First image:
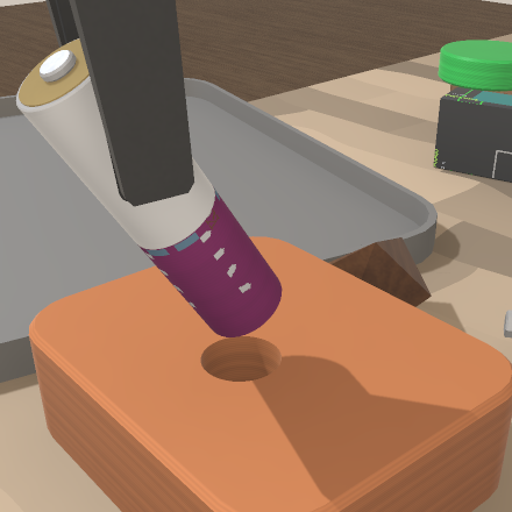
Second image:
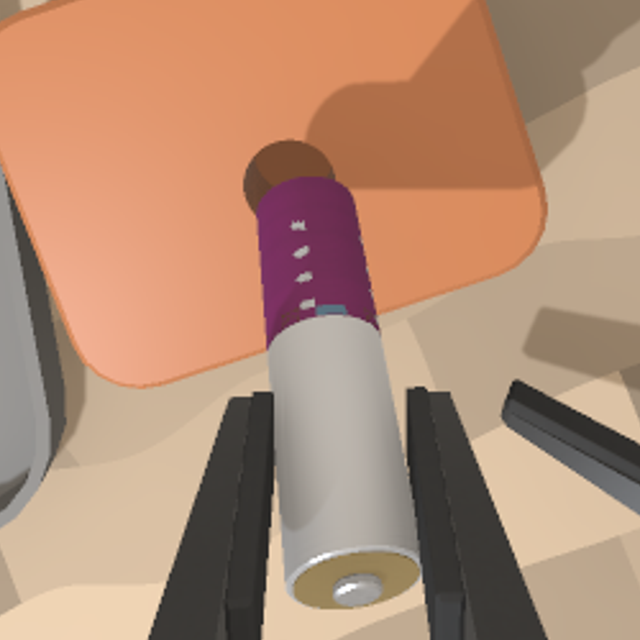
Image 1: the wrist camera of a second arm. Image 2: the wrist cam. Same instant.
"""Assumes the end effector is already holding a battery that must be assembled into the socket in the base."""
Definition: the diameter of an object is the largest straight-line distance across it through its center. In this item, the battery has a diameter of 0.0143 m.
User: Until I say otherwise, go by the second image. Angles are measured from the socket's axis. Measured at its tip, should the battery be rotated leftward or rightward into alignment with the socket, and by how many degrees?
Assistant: Rightward, 10°
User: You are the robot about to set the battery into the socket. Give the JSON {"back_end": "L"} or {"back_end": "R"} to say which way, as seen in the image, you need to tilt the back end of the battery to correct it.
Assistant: {"back_end": "L"}
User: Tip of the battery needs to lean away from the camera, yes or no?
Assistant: Yes
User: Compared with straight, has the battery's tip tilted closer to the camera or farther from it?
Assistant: Closer to the camera.
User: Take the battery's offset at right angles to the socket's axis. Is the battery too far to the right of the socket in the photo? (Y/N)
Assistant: Y
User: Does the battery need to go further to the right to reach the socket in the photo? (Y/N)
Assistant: N
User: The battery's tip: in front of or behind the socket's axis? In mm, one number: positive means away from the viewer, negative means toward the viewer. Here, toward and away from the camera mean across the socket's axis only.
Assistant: -0.5
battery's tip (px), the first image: x=245, y=304
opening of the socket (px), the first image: x=241, y=357
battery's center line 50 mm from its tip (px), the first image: x=61, y=70
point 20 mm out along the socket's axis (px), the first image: x=237, y=259
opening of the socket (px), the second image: x=289, y=185
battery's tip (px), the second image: x=305, y=209
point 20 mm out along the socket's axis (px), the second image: x=283, y=225
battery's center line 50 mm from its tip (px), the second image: x=356, y=582
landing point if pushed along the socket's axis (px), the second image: x=307, y=184
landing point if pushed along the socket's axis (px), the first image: x=247, y=366
